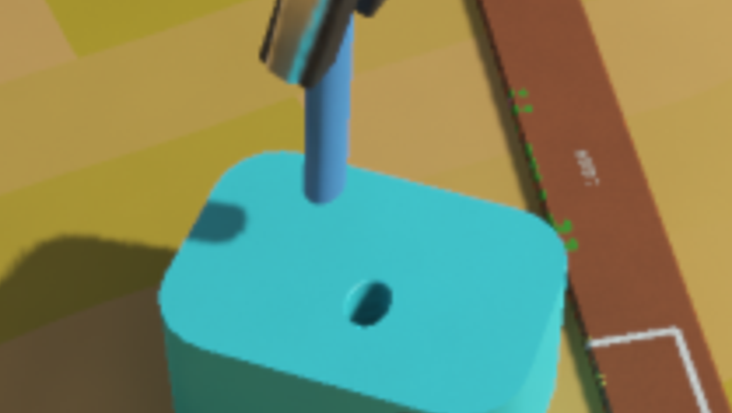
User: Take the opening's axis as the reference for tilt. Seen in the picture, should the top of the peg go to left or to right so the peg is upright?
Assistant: left

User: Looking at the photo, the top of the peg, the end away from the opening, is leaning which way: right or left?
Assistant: right

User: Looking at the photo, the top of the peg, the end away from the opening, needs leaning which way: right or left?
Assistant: left

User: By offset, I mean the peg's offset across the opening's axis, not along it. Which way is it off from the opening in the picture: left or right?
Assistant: Left

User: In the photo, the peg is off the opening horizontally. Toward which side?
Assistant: The left side

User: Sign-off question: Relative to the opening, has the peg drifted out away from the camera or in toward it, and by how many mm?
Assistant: Out away from the camera, 11 mm
